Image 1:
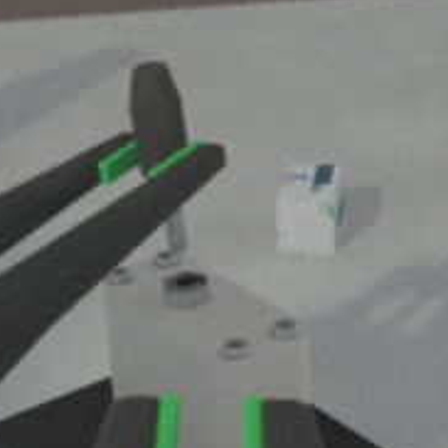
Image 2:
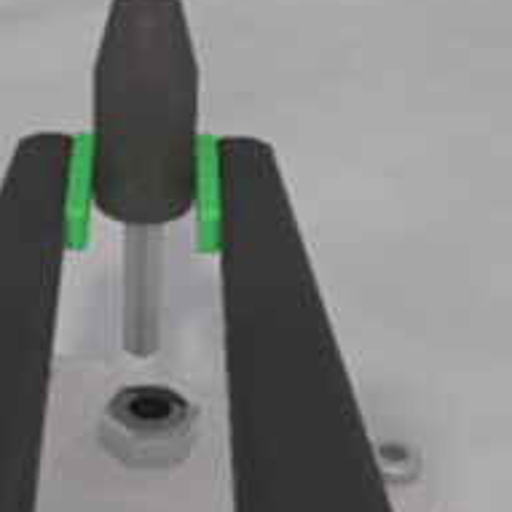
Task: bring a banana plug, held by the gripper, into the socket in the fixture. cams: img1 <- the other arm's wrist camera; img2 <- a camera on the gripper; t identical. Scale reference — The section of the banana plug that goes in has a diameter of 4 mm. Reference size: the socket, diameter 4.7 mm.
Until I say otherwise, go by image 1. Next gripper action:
Swing the banana plug's top 4.0 degrees right, pivoting on its tip. Move the banana plug 0.9 mm right and 0.9 mm toward the camera. Then slide it straight in.
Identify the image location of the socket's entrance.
[185, 281]
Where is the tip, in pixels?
[178, 249]
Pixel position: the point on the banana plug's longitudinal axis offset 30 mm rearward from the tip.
[156, 112]
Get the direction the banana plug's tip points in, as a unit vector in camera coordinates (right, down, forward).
[0.14, 0.87, 0.48]
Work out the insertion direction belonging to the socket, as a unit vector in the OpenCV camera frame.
[0.07, 0.89, 0.45]
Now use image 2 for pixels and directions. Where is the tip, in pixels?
[141, 349]
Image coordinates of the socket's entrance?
[149, 408]
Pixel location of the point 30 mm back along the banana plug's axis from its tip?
[145, 89]
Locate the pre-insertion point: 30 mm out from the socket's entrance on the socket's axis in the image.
[164, 147]
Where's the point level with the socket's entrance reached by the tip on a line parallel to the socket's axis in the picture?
[138, 406]
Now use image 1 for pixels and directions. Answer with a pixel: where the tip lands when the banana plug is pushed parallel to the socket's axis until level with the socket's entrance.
[181, 280]
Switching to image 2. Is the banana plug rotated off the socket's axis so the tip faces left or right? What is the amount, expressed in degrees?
right, 1.8 degrees
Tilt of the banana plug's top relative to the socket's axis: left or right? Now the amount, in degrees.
left, 1.8 degrees
